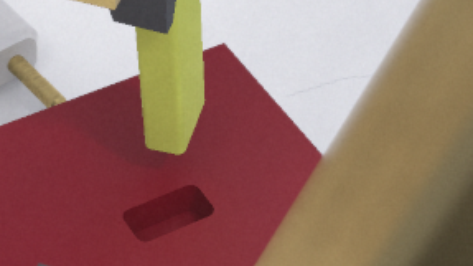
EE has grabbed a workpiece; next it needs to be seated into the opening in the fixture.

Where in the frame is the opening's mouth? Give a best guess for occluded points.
[168, 212]
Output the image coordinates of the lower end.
[175, 125]
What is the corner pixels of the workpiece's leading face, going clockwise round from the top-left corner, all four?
[171, 97], [200, 102], [180, 154], [150, 148]
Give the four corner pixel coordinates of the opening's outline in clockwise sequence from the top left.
[118, 213], [194, 182], [217, 212], [141, 244]
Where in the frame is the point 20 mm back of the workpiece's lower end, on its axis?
[170, 46]
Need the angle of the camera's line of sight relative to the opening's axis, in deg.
41 degrees
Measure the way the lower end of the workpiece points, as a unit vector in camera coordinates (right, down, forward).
[0.05, 0.70, 0.71]
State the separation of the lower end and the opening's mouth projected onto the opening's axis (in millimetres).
8 mm
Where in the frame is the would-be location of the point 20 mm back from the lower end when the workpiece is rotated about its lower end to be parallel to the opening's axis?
[178, 42]
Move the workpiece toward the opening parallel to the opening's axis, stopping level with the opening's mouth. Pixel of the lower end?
[174, 154]
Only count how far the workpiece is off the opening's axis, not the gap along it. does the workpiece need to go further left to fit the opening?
yes
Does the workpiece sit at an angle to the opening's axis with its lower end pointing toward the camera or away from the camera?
Away
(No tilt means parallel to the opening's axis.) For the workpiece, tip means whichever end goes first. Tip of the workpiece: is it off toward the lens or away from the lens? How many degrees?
Away from the lens, 3°
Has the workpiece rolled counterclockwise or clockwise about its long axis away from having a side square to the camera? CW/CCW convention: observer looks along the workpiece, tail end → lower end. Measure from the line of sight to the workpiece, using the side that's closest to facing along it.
Clockwise
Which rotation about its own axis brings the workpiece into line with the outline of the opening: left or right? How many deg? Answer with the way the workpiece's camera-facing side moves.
Left, 43 degrees
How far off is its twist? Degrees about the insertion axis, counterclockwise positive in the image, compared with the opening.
+43
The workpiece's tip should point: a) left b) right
a
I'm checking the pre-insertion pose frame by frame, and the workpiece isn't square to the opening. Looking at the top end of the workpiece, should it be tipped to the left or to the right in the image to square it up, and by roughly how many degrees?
To the right, about 4°
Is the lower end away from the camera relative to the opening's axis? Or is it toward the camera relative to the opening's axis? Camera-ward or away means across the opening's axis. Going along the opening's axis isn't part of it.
Away
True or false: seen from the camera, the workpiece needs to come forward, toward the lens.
True
